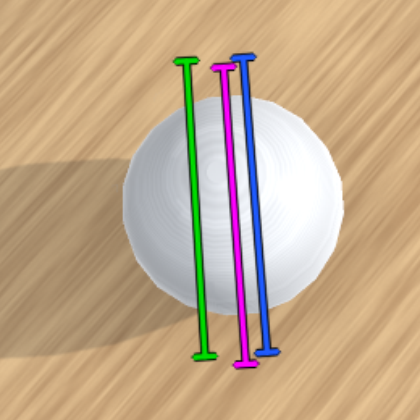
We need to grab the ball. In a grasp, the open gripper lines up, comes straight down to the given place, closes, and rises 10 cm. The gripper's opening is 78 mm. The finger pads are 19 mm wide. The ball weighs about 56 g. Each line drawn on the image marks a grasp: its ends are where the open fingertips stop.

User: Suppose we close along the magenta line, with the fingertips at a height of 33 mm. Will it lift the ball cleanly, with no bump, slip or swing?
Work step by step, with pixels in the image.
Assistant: Open fingertips: [223, 67] and [245, 364]
Way in: clear.
The fingers overlap it by 23 mm from their tips.
Width at the pads: 54 mm
Once gripped, the pads press on it about 10° from head-on.
Weight: about 56 g
Center of mass: [234, 206], 1 mm horizontally from the middle of where it's gripped
The pads can hold that.
Answer: Yes.
